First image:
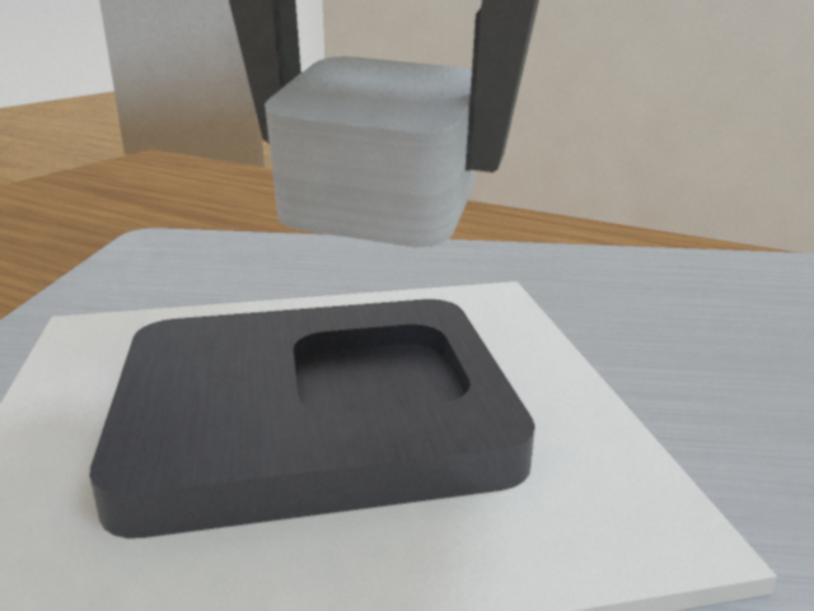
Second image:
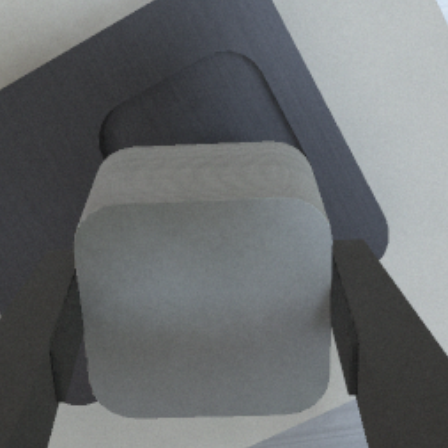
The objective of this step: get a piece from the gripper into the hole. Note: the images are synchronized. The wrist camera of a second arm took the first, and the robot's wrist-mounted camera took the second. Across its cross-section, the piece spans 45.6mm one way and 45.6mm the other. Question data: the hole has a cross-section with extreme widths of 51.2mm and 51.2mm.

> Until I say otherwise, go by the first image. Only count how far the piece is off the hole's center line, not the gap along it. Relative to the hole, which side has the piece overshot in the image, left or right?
Right

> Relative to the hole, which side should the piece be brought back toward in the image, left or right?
Left

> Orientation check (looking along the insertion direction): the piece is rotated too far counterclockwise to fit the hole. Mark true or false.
False

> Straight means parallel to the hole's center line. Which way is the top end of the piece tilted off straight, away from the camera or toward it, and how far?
Toward the camera, 12 degrees

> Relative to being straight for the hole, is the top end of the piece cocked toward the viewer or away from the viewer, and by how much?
Toward the viewer, 12°

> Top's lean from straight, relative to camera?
12° toward the camera.

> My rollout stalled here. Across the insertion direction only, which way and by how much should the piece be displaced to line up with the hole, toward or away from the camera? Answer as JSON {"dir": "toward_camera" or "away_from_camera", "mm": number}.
{"dir": "away_from_camera", "mm": 9}

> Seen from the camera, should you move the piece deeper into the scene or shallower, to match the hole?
Deeper
